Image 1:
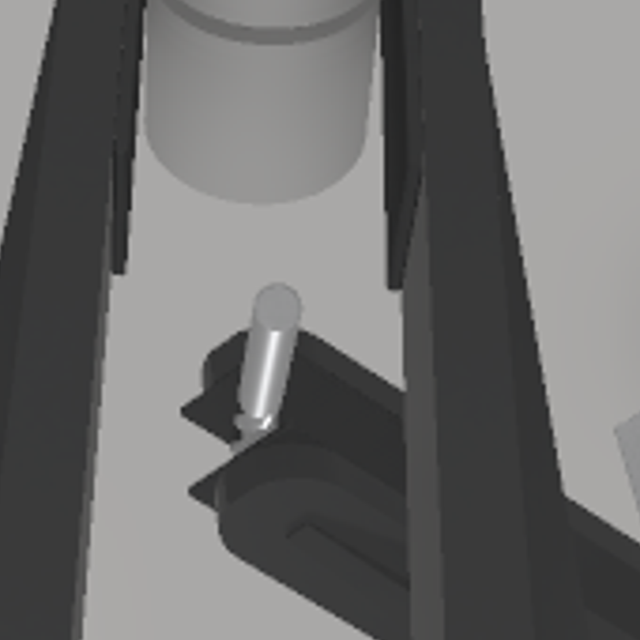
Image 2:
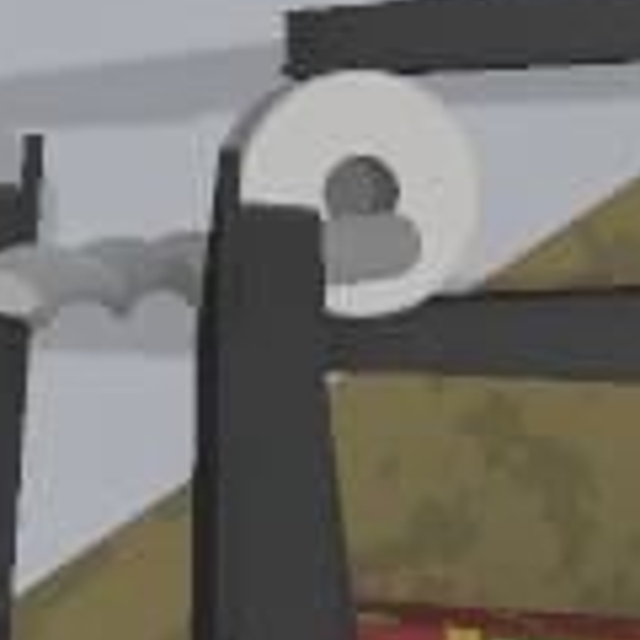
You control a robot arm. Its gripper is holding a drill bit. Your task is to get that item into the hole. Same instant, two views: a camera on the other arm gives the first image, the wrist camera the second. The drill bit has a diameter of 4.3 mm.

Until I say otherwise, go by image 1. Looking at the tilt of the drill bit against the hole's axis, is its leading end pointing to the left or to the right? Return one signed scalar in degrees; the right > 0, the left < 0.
2
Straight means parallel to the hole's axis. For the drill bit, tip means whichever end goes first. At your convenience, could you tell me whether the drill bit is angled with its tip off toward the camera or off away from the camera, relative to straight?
Toward
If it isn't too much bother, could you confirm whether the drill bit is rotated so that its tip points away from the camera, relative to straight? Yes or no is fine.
No
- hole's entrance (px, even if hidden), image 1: [254, 126]
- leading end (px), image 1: [278, 305]
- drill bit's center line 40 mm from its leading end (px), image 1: [254, 429]
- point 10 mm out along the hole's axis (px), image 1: [248, 214]
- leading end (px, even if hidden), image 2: [392, 245]
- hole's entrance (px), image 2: [361, 193]
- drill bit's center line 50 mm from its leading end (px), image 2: [105, 279]
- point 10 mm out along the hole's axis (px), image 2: [376, 195]
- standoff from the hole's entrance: 21.4 mm
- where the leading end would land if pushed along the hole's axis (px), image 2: [357, 236]
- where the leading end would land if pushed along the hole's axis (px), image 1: [293, 125]
